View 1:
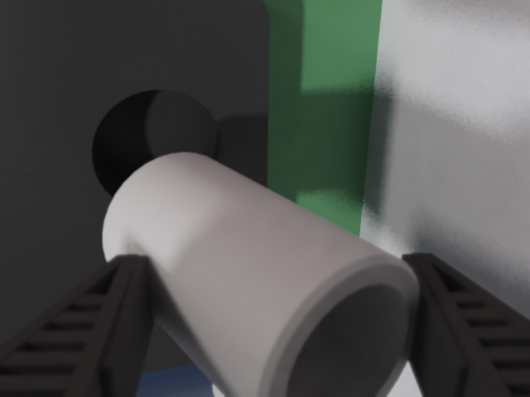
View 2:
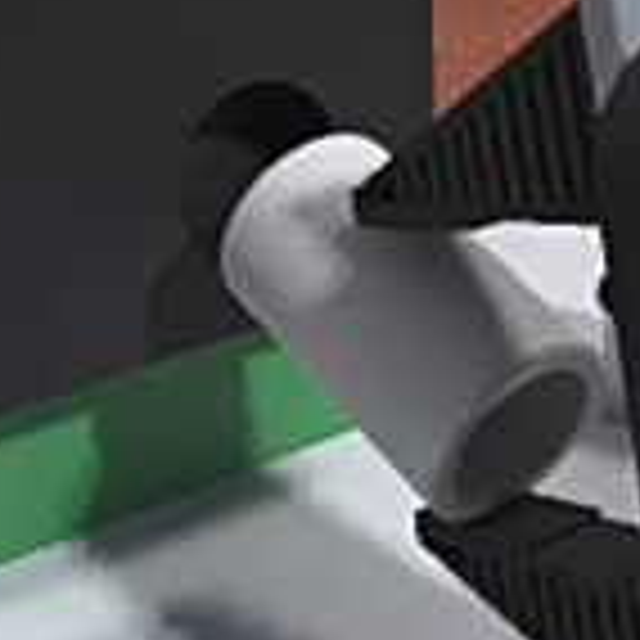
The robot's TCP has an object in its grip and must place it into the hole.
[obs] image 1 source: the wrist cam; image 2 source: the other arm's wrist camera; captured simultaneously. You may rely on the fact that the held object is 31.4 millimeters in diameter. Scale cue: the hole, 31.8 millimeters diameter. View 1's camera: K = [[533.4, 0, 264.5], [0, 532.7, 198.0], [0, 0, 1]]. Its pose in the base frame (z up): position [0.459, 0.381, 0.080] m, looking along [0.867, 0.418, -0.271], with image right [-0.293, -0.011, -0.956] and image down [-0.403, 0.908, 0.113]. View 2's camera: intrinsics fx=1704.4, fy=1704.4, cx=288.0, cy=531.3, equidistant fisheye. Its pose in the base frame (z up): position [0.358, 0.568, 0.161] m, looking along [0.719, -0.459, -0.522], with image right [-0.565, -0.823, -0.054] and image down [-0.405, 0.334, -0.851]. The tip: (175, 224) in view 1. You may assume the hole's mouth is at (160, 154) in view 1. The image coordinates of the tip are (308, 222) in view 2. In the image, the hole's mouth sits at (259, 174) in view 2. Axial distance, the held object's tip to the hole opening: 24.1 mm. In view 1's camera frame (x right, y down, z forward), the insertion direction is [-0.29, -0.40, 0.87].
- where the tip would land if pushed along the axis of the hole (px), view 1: (161, 181)
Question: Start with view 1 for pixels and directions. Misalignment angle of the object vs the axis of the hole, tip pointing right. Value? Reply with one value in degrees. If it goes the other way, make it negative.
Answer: -19
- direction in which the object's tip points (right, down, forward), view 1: [-0.60, -0.33, 0.73]
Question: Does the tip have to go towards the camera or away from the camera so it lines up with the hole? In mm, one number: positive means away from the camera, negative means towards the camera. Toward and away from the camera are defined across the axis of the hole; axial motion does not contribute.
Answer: -6.8
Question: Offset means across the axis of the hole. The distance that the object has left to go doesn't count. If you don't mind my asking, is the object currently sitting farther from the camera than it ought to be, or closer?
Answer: farther
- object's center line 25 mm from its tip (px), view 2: (407, 321)
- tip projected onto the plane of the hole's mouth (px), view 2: (223, 183)
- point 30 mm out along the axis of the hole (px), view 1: (179, 206)
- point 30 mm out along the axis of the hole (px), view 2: (369, 223)
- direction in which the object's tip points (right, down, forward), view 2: [-0.56, -0.67, 0.50]
